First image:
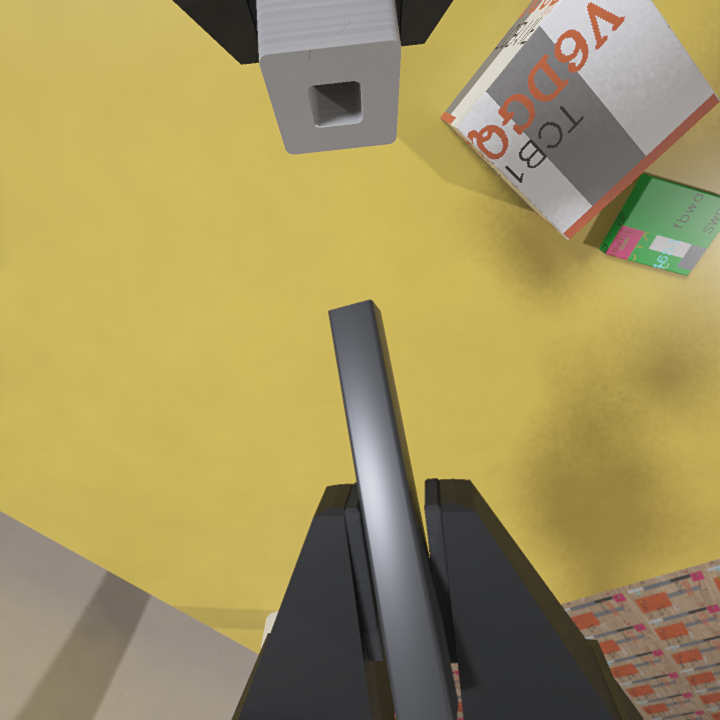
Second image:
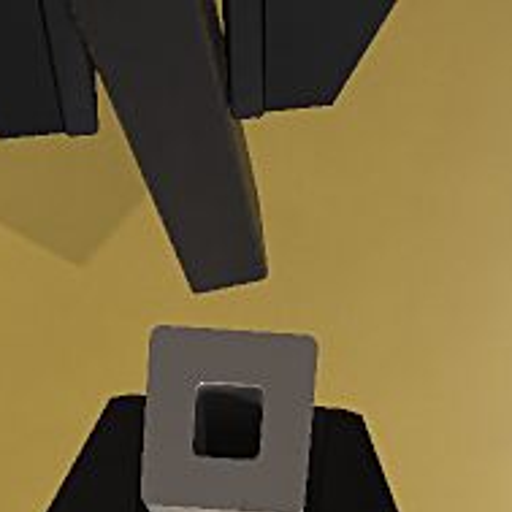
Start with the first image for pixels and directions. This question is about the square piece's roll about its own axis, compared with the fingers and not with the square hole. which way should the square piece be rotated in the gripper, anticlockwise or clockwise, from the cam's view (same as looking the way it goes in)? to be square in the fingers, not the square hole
clockwise
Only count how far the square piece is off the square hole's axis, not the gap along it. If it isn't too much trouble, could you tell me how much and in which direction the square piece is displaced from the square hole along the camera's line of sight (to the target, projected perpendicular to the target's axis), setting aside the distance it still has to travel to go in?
8 mm away from the camera
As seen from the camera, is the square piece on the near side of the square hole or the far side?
far
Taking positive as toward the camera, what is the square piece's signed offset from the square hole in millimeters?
-8 mm
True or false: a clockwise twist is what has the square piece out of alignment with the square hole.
False
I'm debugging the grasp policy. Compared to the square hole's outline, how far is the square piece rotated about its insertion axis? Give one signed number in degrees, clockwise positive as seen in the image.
-13°
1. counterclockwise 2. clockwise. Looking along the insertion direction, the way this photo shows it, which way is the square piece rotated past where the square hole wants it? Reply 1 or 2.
1
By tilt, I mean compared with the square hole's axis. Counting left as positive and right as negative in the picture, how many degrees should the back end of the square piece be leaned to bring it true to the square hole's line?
5°
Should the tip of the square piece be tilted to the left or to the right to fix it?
The tip should be tilted to the right.
